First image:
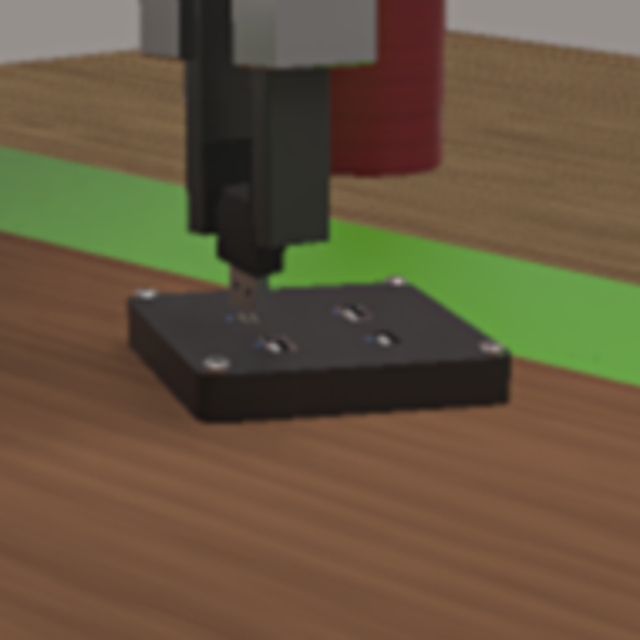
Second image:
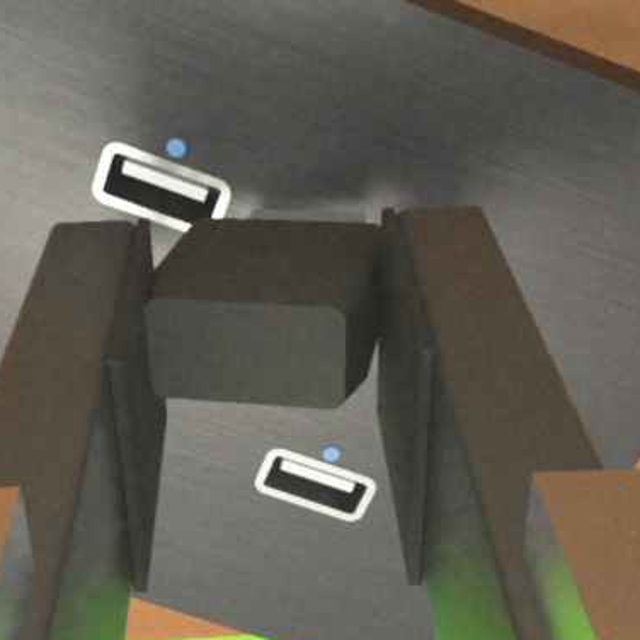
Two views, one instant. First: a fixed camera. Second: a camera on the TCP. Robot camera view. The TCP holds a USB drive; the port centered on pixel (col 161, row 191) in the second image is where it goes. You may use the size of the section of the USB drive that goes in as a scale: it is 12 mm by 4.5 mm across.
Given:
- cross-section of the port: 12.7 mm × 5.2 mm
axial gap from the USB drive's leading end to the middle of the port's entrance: 6.7 mm
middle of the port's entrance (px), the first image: (277, 344)
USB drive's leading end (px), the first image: (247, 307)
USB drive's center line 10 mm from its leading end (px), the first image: (249, 272)

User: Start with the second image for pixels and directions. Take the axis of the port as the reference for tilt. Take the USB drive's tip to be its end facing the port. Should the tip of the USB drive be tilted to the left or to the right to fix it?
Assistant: The tip should be tilted to the left.
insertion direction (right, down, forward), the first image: [-0.01, 0.96, 0.29]
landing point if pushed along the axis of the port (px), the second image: (309, 207)
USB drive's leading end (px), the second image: (308, 230)
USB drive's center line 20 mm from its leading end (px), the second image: (272, 300)
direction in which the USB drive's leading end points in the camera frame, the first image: [-0.05, 0.89, 0.45]

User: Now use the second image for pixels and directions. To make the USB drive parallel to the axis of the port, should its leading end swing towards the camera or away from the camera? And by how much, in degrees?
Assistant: 2° towards

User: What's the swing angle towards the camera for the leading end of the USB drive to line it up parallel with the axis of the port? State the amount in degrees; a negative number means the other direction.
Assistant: 2
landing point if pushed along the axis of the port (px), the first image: (247, 331)

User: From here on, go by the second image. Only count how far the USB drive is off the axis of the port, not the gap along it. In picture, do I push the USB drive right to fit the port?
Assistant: No
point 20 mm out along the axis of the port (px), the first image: (278, 270)

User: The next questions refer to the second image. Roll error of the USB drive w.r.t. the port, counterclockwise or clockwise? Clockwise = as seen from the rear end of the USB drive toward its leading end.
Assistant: counterclockwise

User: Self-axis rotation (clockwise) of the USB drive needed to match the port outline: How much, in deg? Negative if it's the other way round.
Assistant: 22
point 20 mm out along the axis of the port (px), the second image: (136, 264)
